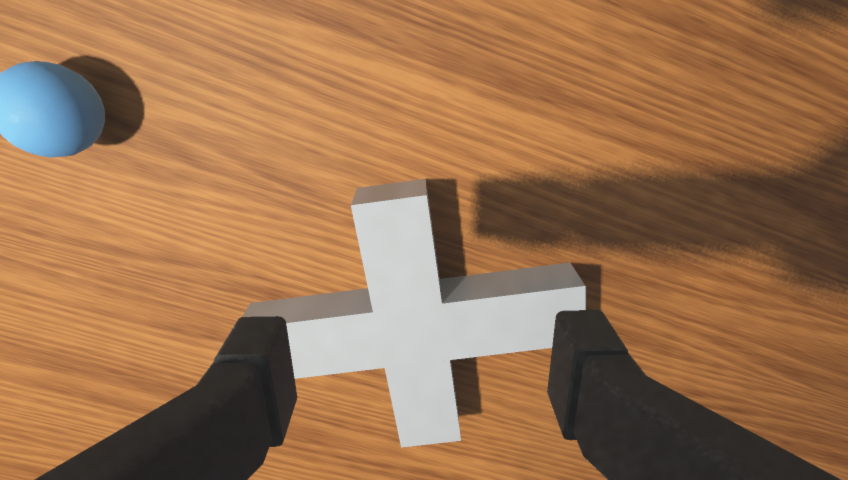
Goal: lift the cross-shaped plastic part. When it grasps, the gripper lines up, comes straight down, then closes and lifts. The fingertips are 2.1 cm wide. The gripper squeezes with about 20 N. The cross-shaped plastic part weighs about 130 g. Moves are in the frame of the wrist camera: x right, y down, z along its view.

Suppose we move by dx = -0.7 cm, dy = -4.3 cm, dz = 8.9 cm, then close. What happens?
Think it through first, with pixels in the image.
Open fingertips: [334, 199] and [476, 197]
Their height above the table: 0.5 cm
Way in: clear.
The fingers overlap it by 1.6 cm from their tips.
Width at the pads: 2.9 cm
Once gripped, the pads press on it head-on.
Weight: about 130 g
Center of mass: [412, 322], 5.6 cm horizontally from the middle of where it's gripped
The pads can hold that.
Answer: It's held firmly, and lifts cleanly.
